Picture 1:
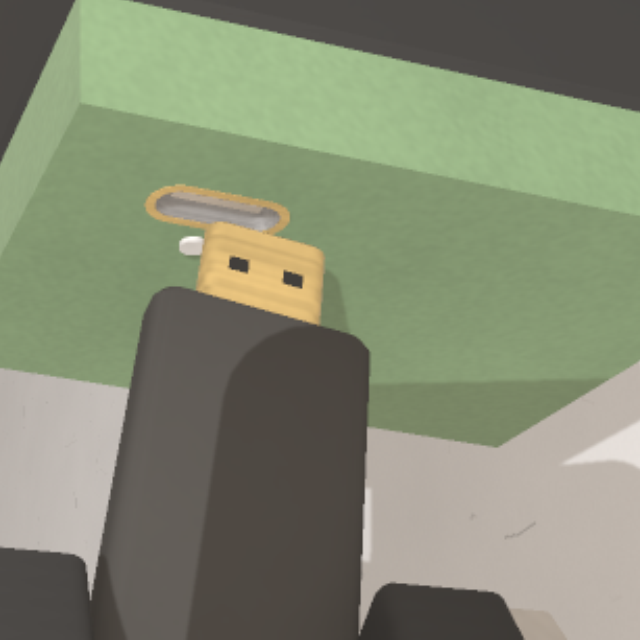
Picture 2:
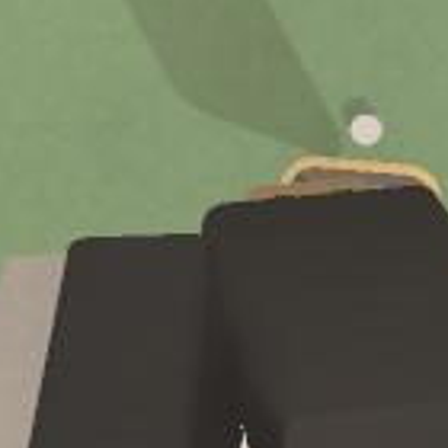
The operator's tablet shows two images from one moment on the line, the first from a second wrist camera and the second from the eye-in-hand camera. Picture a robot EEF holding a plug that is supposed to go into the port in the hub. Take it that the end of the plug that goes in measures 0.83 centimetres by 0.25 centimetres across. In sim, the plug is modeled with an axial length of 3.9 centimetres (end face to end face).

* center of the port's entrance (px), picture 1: [217, 211]
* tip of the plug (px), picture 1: [264, 241]
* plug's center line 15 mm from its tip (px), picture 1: [241, 440]
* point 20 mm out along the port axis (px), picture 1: [242, 496]
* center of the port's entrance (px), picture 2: [360, 195]
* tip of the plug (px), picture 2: [307, 199]
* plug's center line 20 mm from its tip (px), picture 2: [354, 305]
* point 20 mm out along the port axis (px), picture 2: [342, 297]
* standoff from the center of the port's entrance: 2 mm
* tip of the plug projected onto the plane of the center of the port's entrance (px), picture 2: [309, 191]
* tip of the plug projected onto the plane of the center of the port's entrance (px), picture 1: [262, 219]

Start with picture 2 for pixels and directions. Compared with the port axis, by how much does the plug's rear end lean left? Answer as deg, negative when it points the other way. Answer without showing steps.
-11.3

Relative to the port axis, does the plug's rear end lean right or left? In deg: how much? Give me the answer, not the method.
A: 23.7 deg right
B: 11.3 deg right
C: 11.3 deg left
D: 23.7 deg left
B

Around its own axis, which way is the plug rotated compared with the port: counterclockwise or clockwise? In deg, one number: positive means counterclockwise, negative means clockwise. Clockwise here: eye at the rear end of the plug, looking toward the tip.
7.5

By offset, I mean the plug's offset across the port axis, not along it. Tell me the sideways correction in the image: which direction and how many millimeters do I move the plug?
Right, 3 mm

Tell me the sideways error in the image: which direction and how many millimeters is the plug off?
Left, 3 mm
